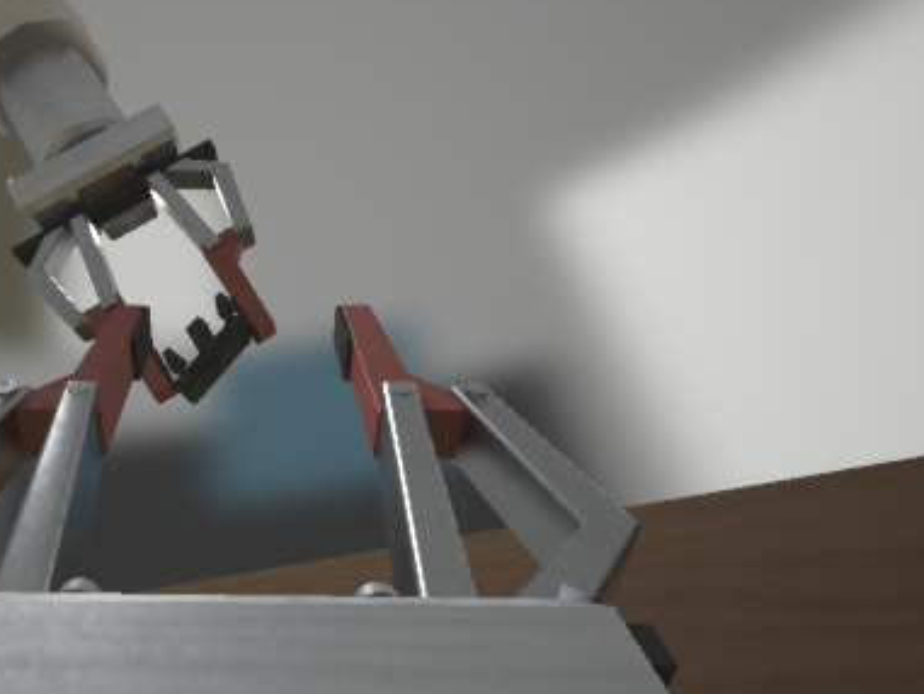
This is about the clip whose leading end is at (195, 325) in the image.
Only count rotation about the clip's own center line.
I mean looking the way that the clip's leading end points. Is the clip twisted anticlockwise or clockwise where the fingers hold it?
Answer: clockwise
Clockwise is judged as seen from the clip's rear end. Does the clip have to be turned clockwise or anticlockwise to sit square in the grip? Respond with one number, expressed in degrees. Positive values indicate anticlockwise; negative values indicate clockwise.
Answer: 18
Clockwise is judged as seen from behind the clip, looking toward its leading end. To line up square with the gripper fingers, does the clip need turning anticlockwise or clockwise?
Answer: anticlockwise
